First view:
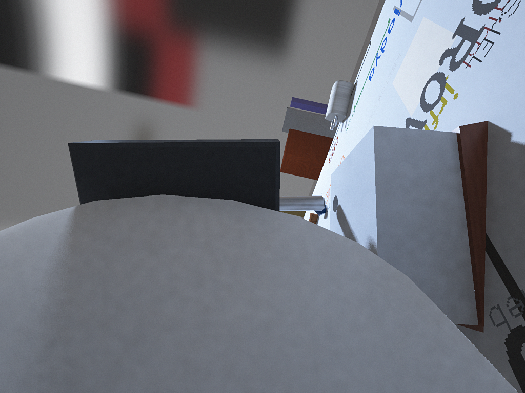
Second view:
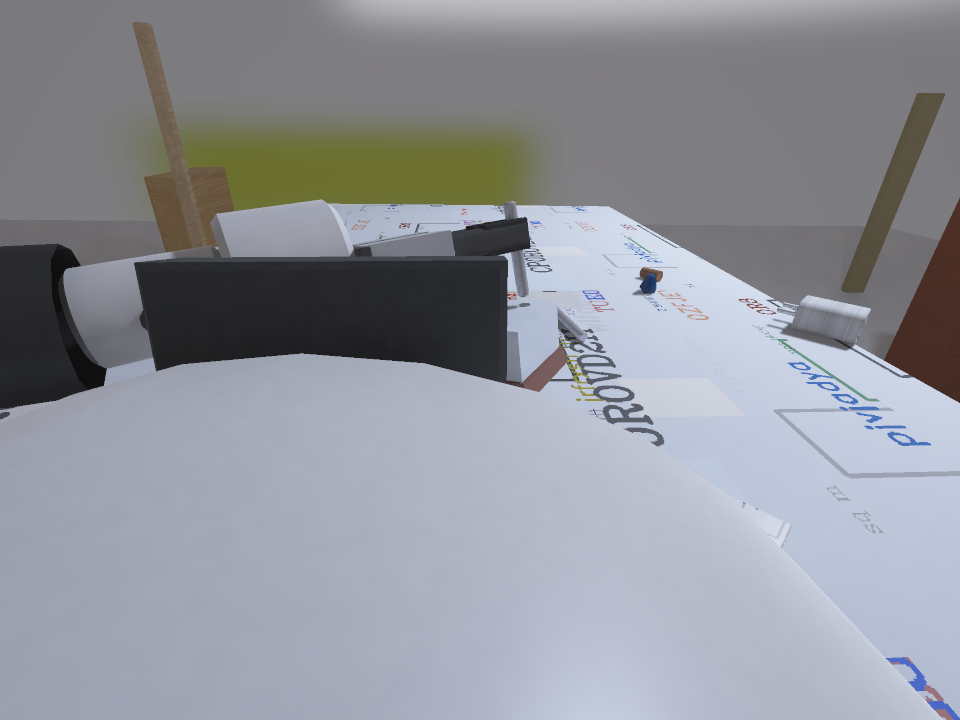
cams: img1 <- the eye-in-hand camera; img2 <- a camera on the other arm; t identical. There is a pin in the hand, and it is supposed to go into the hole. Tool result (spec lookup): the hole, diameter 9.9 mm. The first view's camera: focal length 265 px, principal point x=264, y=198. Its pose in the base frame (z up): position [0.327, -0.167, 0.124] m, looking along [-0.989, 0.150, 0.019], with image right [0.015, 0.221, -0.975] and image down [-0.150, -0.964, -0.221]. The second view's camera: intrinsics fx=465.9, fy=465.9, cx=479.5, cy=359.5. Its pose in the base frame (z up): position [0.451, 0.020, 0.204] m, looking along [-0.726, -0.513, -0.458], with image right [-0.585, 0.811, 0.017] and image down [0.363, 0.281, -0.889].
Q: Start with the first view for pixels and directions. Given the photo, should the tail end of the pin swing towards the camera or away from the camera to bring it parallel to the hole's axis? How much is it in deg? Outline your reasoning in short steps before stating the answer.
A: If it were straight, the pin would be seen about 76° from end-on
It's seen about 76° from end-on
Its tail end leans 76 - 76 = 0°
Answer: 0 deg
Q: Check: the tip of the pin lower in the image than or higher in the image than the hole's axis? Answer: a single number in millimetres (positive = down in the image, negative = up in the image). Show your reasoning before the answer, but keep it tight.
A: Tip at x=324, y=203, hole at x=335, y=203
Gap along the axis ≈ 6.4 mm
Pushed straight in, it lands at x=334, y=203
Its miss has a component of 0.0 px down in the image
Scale that way ≈ 1.71 px/mm
Offset = 0.0 / 1.71 = 0.0 mm
Answer: 0.0
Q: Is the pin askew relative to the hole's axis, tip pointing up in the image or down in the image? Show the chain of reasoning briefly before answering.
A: Tip at x=324, y=203
20 mm back along its center line: x=289, y=203
If it were straight, that would be at x=290, y=200
The difference has a component of 3.2 px down in the image
At about 1.71 px/mm, that's 3.2 / 1.71 = 1.9 mm
Its tail end leans asin(1.9 / 20) = 5° that way, so its tip points up in the image
Answer: Up
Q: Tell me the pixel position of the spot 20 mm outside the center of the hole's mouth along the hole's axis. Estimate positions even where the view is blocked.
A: x=301, y=201
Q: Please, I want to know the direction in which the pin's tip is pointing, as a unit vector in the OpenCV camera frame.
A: [1.00, -0.02, 0.03]
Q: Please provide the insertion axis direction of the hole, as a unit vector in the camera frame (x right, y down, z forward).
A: [1.00, 0.08, 0.02]
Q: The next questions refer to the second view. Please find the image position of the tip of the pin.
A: x=523, y=296
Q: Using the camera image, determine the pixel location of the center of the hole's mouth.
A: x=523, y=304
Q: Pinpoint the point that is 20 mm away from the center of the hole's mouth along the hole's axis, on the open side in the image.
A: x=521, y=277
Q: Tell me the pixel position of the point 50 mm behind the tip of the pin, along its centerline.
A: x=512, y=224
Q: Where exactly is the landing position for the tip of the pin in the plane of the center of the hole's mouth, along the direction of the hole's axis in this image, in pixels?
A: x=524, y=304
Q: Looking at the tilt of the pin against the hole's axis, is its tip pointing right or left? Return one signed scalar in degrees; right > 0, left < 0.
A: 4
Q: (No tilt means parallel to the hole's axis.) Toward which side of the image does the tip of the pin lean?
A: Right
